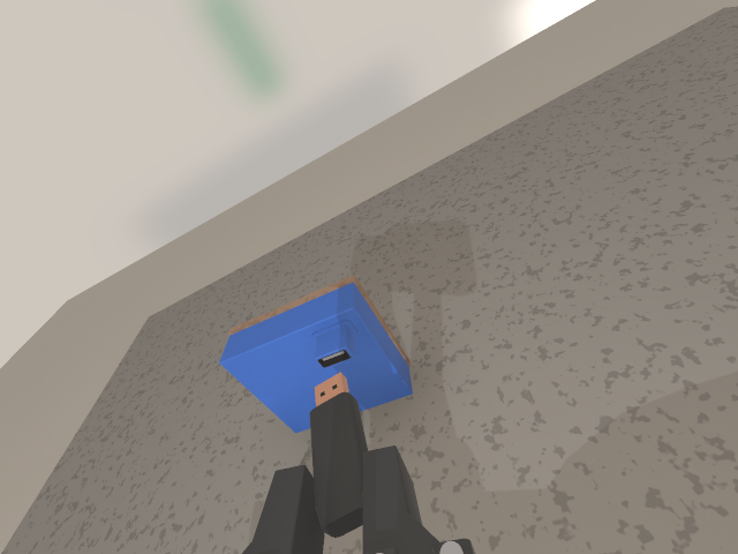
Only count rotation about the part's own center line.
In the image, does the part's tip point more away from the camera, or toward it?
Away
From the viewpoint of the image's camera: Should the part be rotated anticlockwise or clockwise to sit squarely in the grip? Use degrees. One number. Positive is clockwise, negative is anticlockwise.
+11
